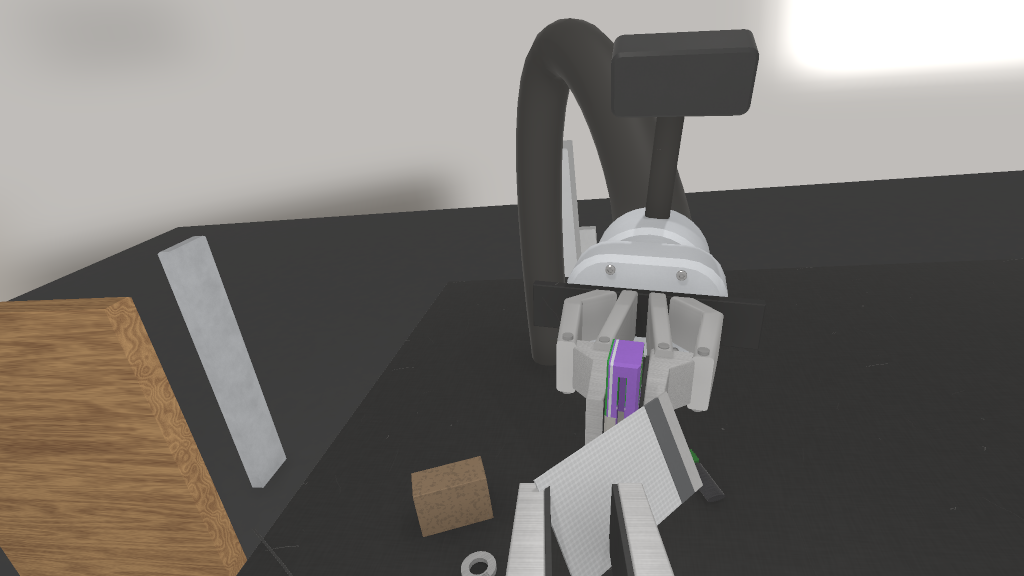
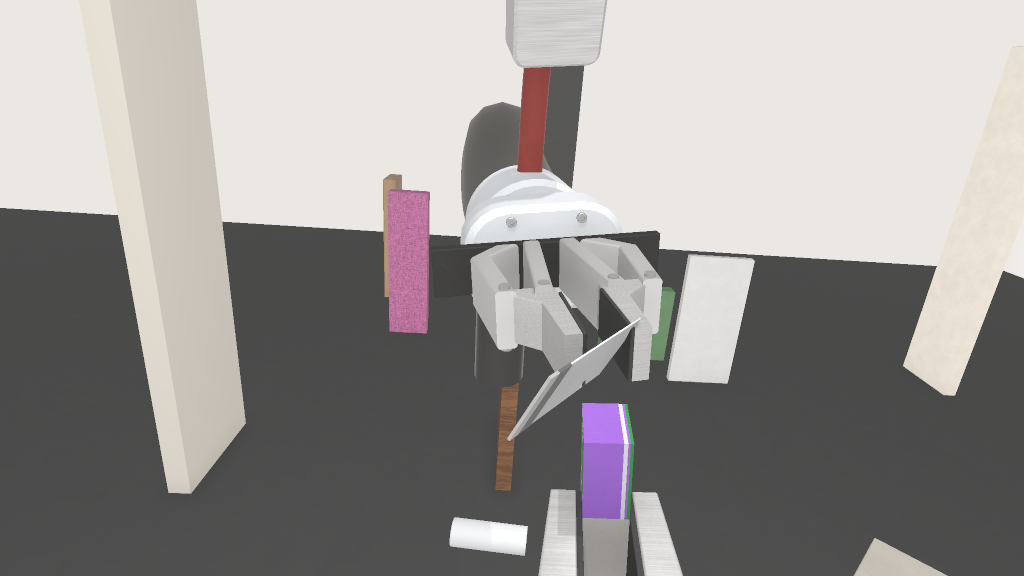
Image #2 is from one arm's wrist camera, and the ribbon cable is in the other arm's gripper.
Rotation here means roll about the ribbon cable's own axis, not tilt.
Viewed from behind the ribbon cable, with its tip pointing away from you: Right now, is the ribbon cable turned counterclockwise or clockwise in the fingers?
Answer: Counterclockwise

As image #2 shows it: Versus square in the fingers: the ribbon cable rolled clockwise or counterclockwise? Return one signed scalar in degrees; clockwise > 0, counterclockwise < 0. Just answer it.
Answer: 32
